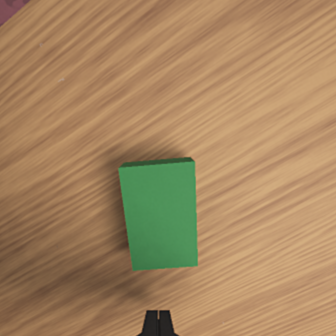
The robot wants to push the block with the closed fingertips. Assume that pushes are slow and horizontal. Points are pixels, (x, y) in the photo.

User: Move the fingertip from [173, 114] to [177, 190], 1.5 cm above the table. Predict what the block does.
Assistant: It slides, and turns clockwise by about 5° (seen from above).
